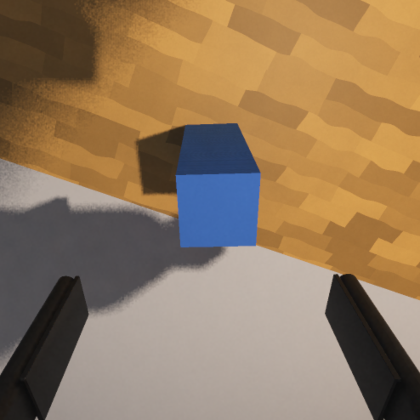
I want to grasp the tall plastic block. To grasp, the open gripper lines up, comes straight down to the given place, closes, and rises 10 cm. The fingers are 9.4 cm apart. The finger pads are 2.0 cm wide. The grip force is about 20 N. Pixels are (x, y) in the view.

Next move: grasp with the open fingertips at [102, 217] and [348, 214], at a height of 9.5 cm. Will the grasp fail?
Yes.
